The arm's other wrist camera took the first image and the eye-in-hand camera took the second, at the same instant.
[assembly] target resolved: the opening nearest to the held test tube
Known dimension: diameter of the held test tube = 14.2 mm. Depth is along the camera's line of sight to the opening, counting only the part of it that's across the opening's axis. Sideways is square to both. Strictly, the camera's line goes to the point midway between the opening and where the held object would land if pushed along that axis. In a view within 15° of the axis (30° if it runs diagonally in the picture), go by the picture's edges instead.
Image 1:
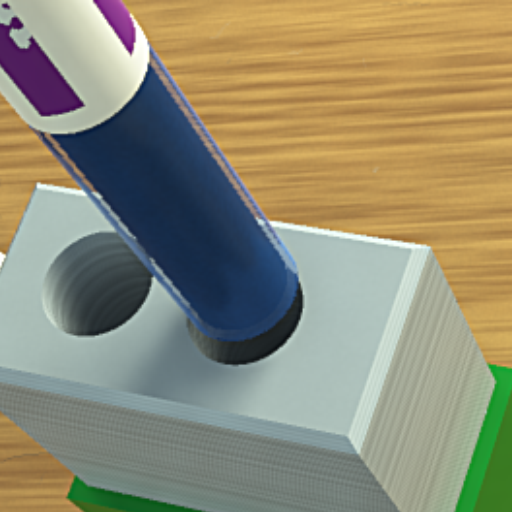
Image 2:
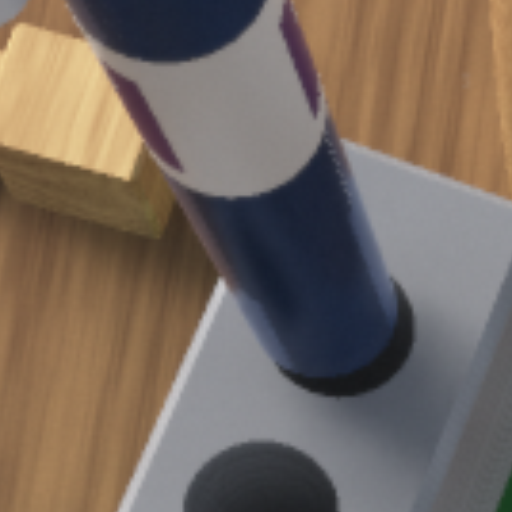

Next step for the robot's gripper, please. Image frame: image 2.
Swing the held test tube's upper end 3° right, pivoting on its lower end. Shift the held test tube 0.9 mm right and 1.0 mm to the near side. Then slide it straight in.
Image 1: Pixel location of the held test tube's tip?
[245, 293]
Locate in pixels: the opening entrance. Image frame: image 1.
[244, 310]
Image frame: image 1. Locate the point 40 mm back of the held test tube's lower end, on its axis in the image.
[85, 79]
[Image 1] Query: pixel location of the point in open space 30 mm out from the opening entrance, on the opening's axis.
[141, 170]
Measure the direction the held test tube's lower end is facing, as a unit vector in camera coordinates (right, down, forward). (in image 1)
[0.24, 0.38, 0.89]
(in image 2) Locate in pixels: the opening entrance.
[339, 326]
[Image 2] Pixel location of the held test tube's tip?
[325, 312]
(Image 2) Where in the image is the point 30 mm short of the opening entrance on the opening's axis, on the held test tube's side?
[295, 181]
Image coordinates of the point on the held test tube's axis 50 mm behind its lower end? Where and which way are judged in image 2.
[206, 52]
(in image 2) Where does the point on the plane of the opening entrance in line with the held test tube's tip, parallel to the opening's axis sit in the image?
[327, 319]
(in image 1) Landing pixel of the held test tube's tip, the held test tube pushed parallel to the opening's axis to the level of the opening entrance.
[250, 300]
